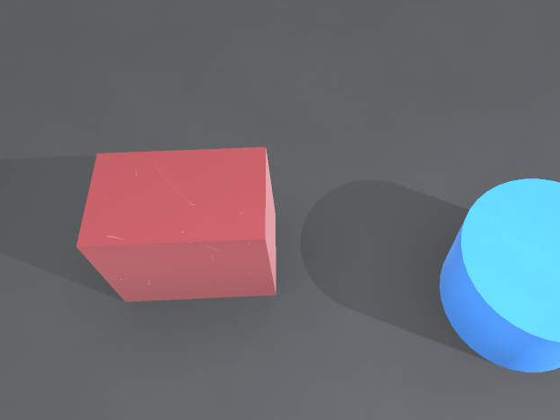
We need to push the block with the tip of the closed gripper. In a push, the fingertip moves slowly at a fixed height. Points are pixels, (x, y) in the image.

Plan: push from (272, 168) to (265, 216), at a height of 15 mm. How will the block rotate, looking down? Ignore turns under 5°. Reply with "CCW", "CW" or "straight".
CW
